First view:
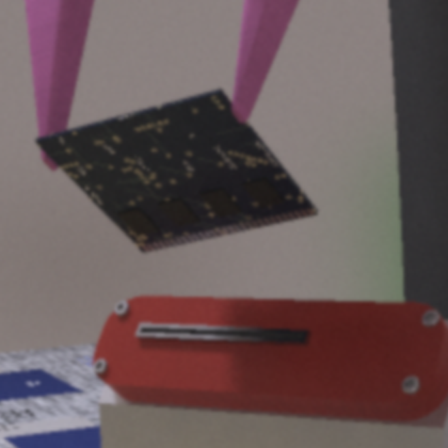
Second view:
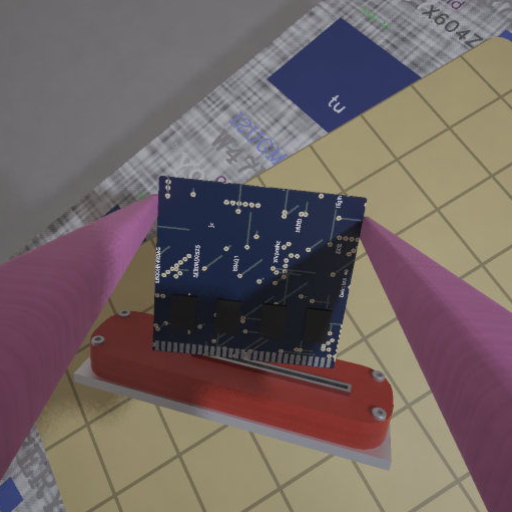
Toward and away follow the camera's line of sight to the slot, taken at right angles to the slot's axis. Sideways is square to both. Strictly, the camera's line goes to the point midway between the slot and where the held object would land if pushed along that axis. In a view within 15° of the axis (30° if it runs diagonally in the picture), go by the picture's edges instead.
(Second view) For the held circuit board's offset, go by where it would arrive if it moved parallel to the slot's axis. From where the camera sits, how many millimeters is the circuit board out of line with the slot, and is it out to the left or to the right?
9.7 mm, to the left

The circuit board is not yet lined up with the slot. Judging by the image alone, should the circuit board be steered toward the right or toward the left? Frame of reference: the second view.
Toward the right

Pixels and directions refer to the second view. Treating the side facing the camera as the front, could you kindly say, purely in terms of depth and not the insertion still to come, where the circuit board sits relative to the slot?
In front of it

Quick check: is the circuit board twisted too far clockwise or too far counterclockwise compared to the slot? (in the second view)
counterclockwise

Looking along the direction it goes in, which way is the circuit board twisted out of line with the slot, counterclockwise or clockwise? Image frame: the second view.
It's twisted 13° counterclockwise out of line.

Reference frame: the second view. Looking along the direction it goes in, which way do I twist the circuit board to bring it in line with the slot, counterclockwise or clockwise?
Twist it 13° clockwise.
